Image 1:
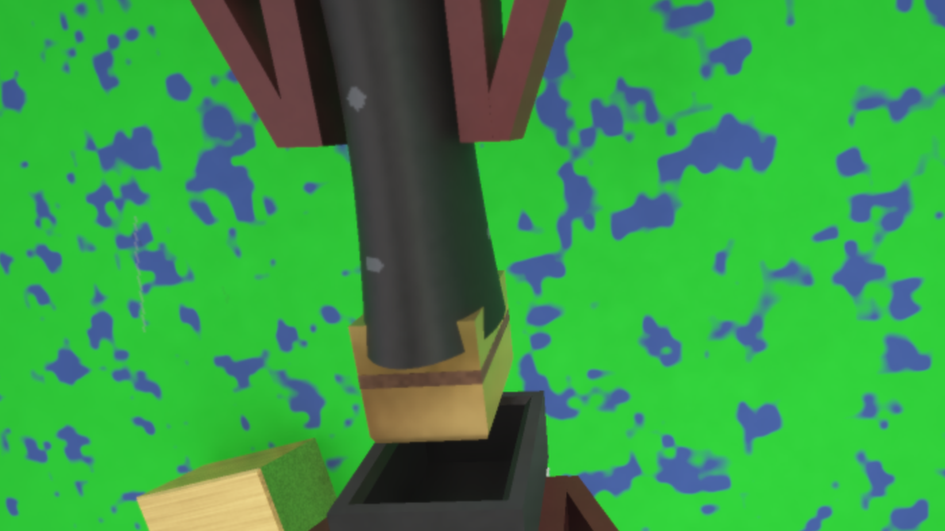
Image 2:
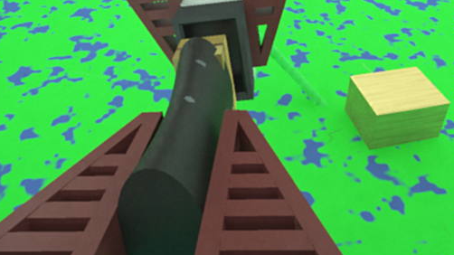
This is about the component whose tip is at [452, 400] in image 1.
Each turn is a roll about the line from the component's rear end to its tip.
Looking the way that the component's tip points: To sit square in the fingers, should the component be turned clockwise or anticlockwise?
Clockwise
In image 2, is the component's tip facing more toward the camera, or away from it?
Away
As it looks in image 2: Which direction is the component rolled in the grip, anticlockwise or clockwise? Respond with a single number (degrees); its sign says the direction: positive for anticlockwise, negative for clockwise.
4.4
